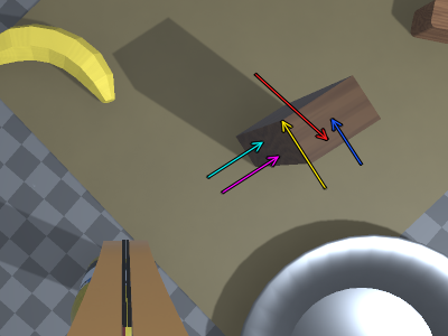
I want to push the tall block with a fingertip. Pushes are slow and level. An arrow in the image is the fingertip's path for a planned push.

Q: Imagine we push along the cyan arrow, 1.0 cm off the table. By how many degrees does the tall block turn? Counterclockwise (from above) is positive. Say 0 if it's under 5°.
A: 0
